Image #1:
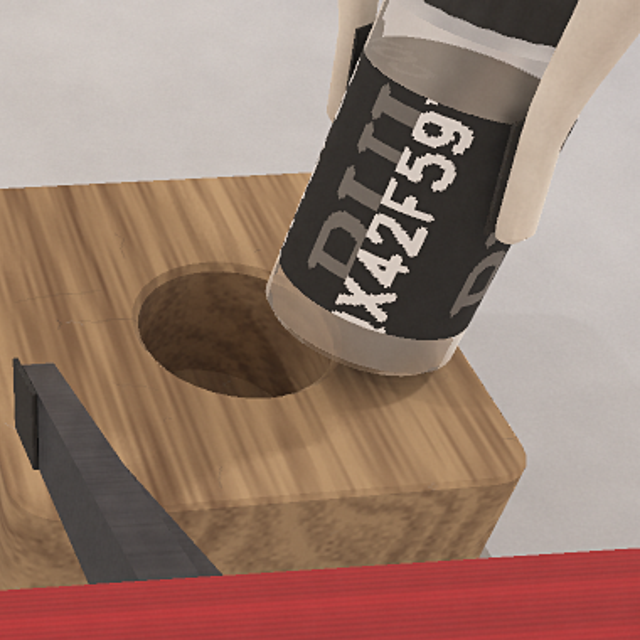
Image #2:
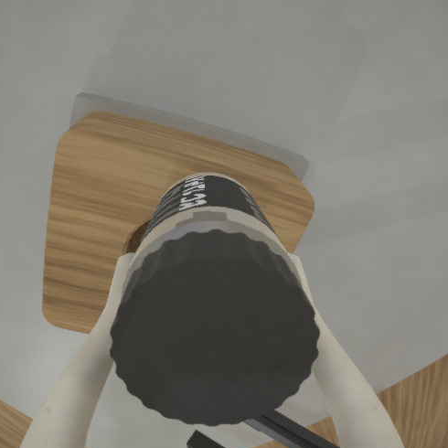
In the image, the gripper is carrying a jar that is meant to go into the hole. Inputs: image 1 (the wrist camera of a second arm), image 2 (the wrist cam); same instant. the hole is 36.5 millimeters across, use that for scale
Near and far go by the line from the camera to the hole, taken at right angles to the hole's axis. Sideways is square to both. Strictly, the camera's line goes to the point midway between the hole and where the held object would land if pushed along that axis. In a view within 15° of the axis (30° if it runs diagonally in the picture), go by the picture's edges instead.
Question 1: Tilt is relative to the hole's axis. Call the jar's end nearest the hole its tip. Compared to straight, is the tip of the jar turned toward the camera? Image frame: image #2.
No
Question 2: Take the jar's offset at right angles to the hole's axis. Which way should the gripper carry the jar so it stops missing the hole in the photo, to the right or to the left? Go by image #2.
It should carry it to the left.
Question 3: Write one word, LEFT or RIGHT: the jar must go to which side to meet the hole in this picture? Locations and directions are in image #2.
LEFT
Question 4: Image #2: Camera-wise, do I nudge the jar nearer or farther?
farther
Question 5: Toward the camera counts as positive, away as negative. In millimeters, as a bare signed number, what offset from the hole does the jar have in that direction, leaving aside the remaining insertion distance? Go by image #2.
17
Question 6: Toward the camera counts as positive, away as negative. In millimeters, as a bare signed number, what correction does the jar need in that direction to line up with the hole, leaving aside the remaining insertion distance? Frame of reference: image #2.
-17
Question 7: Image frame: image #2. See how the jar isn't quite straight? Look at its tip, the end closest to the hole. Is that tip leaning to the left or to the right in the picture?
Right
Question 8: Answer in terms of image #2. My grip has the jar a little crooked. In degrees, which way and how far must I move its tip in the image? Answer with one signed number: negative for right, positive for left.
3°
